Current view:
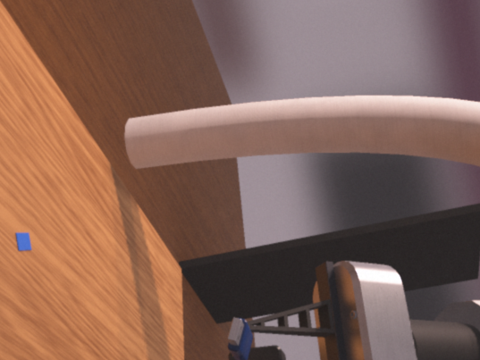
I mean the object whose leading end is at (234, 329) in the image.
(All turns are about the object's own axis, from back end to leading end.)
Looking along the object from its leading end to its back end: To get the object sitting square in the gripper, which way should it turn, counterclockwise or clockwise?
counterclockwise
